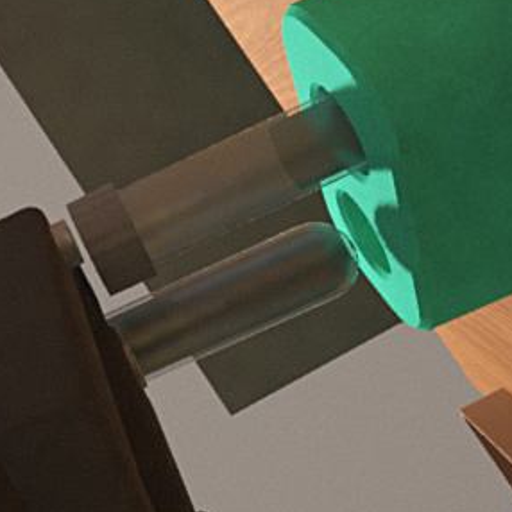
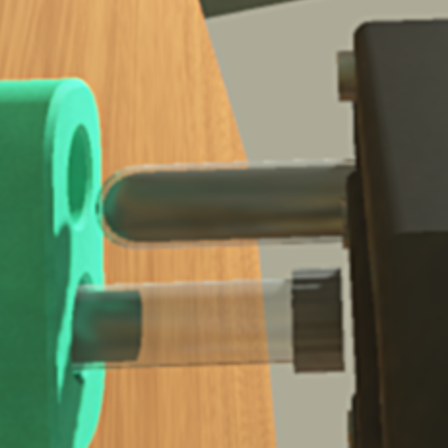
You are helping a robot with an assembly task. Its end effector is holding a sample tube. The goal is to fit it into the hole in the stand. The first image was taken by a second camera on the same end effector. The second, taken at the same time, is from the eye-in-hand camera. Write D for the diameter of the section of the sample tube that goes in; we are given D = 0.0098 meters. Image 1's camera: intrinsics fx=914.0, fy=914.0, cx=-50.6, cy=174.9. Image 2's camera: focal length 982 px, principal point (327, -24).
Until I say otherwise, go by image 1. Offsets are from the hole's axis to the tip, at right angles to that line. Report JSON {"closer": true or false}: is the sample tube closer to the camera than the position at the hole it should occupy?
{"closer": true}

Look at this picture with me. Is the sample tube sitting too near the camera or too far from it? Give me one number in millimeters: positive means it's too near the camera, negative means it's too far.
+4.8 mm

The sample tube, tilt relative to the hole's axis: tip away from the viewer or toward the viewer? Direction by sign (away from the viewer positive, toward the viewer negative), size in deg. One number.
0

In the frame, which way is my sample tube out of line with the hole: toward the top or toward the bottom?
bottom

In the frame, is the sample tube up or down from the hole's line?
It's down from the line in the frame.
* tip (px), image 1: (352, 245)
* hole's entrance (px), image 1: (362, 234)
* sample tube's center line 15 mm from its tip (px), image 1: (239, 296)
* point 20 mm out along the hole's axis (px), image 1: (217, 299)
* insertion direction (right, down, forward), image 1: [0.89, -0.44, -0.13]
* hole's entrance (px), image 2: (80, 176)
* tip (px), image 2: (96, 208)
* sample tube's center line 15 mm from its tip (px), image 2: (221, 204)
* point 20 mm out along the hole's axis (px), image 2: (241, 171)
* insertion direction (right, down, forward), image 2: [-1.00, 0.03, 0.00]
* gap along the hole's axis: 2.8 mm
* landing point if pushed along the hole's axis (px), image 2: (74, 209)
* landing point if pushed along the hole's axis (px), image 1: (373, 235)

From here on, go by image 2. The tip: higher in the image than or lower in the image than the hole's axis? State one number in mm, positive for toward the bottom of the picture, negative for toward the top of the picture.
3.9

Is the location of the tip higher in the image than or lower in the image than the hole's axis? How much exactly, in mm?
3.9 mm lower
